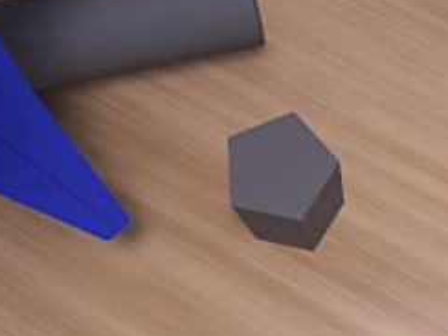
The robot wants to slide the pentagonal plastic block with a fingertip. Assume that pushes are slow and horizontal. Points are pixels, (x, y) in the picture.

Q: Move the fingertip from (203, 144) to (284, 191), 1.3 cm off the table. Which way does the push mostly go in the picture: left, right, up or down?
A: right

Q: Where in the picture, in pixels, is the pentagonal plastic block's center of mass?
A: (287, 189)

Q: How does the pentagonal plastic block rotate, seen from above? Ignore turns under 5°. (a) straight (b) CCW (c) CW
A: a
